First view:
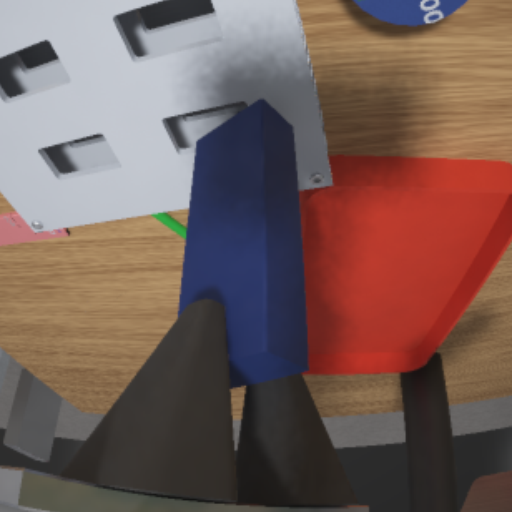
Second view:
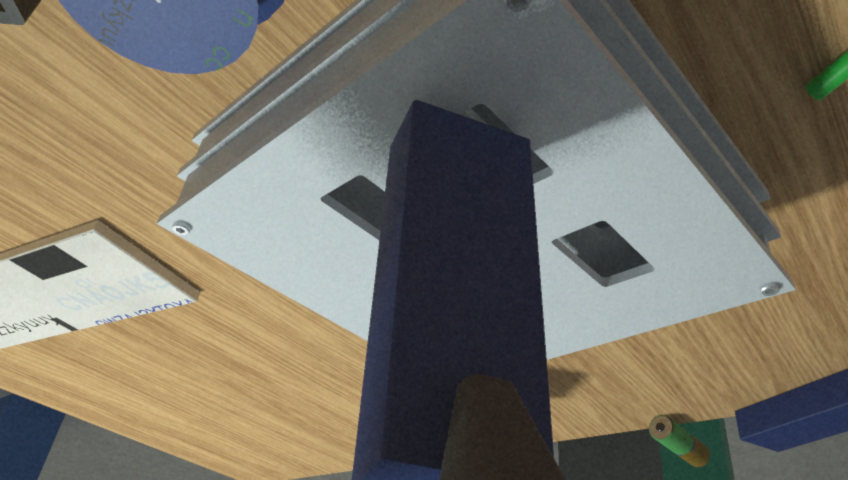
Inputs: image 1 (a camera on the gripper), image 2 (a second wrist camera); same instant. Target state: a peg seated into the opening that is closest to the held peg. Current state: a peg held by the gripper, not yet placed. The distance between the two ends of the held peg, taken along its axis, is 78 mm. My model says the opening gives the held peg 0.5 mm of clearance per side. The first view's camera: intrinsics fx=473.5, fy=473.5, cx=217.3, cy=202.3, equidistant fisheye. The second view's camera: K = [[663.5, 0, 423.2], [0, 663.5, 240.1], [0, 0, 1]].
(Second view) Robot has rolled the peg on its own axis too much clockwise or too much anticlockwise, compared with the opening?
anticlockwise
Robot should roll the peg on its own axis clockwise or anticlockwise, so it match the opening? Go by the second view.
clockwise
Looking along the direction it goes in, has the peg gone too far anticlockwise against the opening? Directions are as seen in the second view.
Yes
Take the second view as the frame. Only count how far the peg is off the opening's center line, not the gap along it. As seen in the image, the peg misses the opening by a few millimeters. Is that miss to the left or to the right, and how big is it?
To the left, 7.8 mm
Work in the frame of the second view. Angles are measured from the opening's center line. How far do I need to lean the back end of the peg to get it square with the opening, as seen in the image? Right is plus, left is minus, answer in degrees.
-3°
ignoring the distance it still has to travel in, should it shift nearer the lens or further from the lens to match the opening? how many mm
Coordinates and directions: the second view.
further from the lens, 9.0 mm
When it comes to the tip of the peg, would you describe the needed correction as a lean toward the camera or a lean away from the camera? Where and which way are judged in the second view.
Toward
